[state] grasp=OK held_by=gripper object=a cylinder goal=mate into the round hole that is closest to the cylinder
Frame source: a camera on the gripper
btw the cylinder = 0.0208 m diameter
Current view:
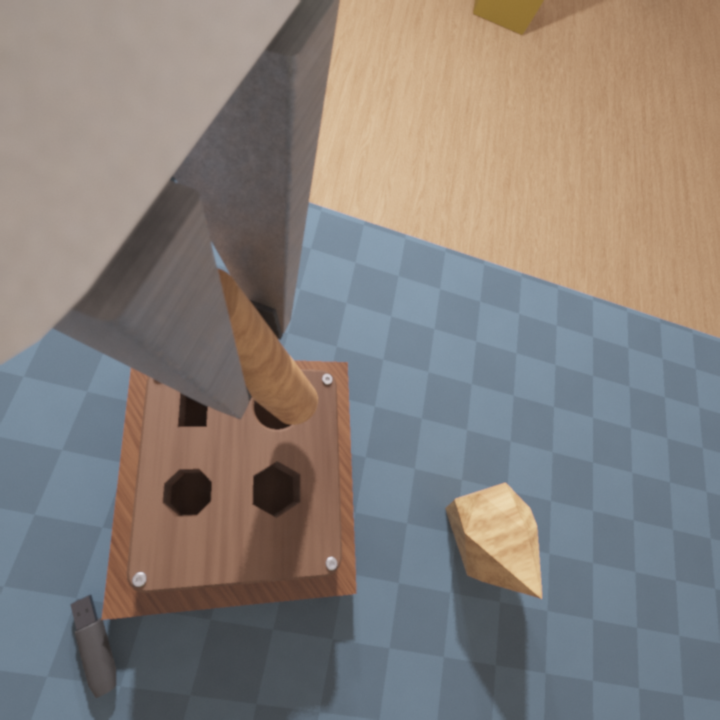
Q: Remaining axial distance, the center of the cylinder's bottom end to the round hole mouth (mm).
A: Unclear from nearly end-on: roughly 13 to 37 mm. A side view would help.
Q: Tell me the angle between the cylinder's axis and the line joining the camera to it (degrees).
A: 21 deg
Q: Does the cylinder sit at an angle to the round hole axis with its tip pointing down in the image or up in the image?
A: Down
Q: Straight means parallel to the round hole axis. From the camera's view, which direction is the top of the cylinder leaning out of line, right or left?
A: Left
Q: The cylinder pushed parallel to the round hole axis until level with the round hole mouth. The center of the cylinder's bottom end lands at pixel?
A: [289, 410]
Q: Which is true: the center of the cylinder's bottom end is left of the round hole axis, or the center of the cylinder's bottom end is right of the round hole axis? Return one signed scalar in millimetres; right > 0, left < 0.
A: +6.0
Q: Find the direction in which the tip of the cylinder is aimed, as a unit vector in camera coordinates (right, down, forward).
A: [0.12, 0.36, 0.92]
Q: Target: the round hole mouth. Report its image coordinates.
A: [277, 405]
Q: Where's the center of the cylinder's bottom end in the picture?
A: [295, 401]
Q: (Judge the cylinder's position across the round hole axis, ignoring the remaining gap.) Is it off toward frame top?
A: No
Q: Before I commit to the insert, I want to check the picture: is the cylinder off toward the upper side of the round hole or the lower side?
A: It's off toward the lower side in the picture.
